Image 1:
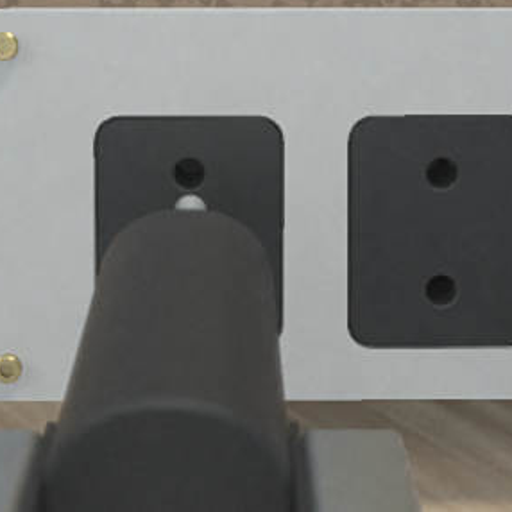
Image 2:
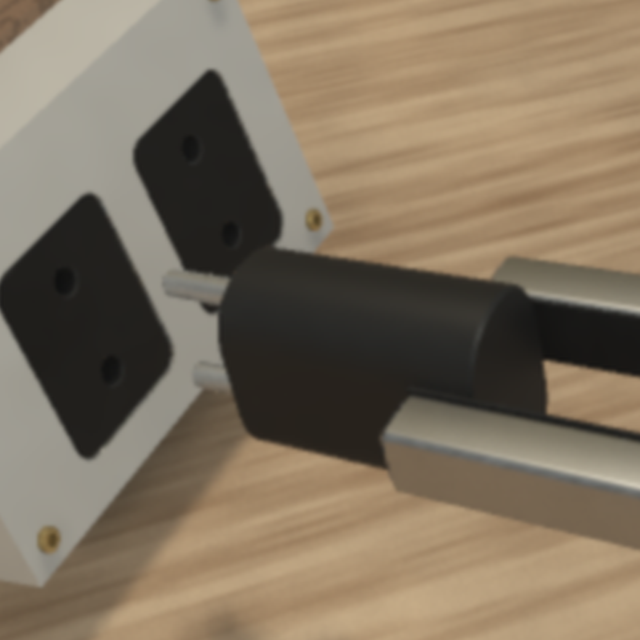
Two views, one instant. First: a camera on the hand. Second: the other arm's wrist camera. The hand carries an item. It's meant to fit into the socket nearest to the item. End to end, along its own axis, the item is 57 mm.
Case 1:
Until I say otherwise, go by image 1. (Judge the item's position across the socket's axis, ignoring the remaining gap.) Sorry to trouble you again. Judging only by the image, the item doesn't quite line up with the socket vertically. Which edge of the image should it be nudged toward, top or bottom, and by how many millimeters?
Top, 1 mm
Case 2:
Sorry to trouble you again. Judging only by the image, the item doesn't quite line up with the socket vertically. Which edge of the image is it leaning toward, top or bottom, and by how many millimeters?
Bottom, 1 mm
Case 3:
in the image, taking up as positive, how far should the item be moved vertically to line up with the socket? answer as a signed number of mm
+1 mm
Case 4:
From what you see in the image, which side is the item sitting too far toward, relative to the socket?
The right
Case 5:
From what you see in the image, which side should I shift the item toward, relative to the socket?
The left
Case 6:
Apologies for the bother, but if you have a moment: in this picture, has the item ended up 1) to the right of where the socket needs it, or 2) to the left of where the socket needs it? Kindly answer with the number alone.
1
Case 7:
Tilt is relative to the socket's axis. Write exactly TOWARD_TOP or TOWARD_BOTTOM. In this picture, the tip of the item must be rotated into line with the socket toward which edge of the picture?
TOWARD_BOTTOM
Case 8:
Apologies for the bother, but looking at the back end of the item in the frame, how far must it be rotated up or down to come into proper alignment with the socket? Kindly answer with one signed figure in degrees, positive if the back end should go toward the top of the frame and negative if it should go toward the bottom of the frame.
+10°
